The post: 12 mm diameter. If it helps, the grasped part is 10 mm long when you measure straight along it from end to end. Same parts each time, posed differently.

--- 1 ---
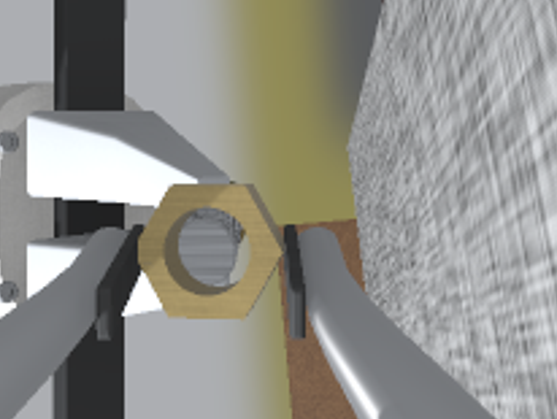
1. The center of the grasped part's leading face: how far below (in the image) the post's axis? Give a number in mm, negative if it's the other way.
-3

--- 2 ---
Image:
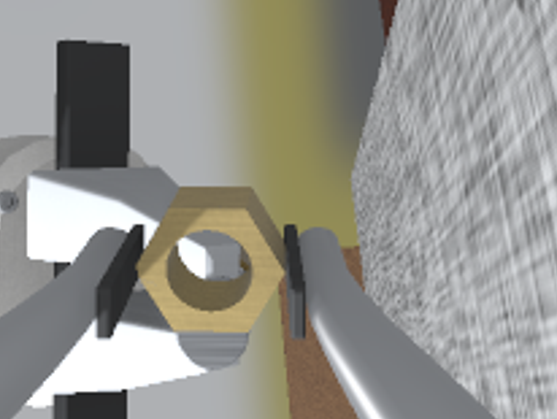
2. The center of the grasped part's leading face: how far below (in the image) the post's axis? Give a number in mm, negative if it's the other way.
-15

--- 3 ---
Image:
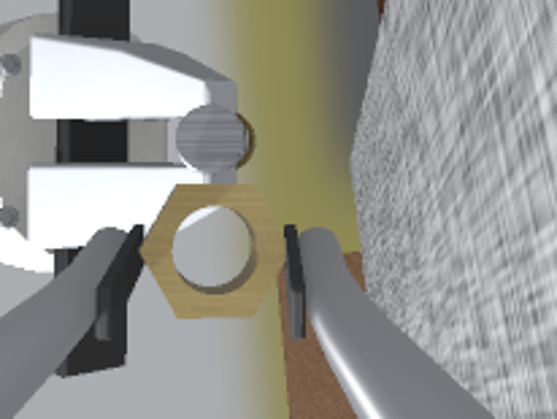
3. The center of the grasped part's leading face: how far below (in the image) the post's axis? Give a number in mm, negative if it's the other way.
17

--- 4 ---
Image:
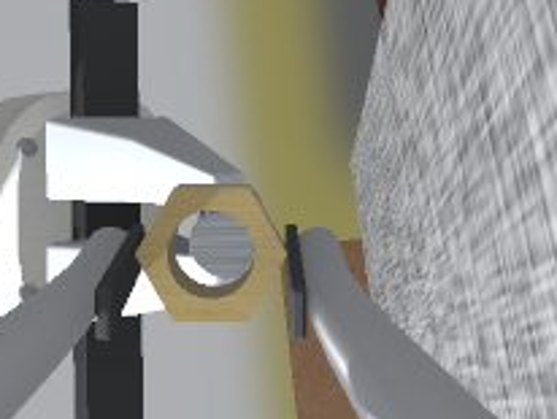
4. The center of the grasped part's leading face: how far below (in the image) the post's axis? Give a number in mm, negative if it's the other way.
-2

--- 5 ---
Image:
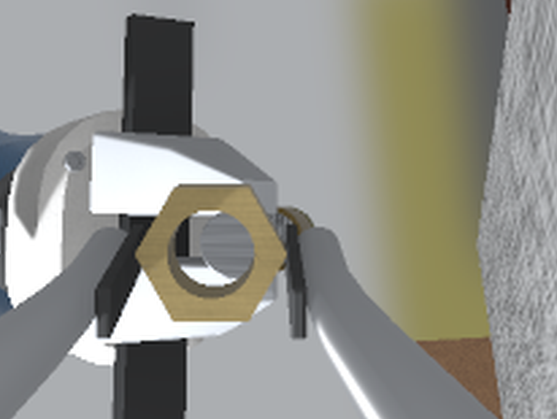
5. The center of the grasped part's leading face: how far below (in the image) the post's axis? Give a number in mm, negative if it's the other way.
0

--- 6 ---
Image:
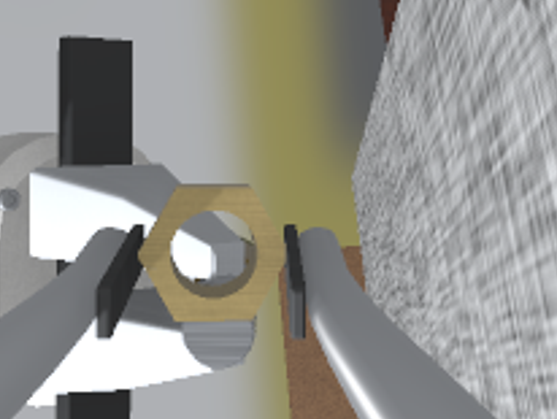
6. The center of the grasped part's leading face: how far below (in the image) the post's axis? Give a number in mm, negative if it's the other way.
-14
